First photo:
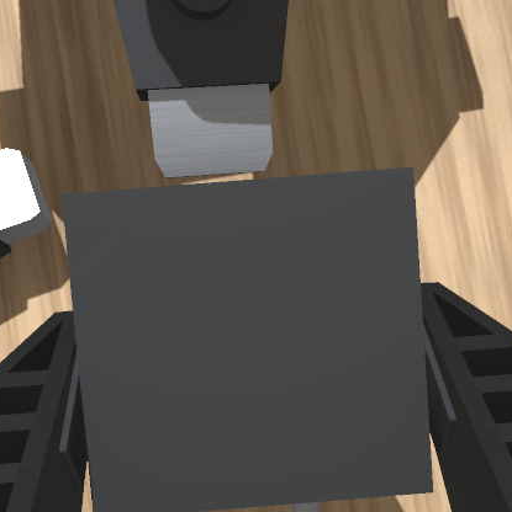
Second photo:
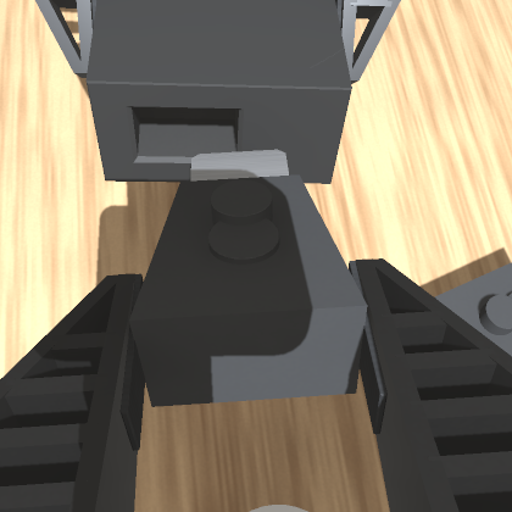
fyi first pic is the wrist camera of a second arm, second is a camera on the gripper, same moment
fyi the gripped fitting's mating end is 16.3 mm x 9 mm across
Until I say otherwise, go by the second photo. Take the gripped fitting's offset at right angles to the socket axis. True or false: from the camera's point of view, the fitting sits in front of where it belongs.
False
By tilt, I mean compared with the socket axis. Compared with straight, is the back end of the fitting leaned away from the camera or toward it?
Toward the camera
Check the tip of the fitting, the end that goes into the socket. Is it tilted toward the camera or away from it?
Away from it
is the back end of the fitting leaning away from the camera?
no
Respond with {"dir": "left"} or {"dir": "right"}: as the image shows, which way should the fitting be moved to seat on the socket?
{"dir": "left"}
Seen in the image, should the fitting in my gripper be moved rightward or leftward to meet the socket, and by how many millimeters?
Leftward, 9.3 mm
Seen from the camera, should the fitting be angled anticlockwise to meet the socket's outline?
No
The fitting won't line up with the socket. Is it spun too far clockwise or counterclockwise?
It's spun 5° too far counterclockwise.
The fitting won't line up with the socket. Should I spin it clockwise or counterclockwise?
Spin it 5° clockwise.
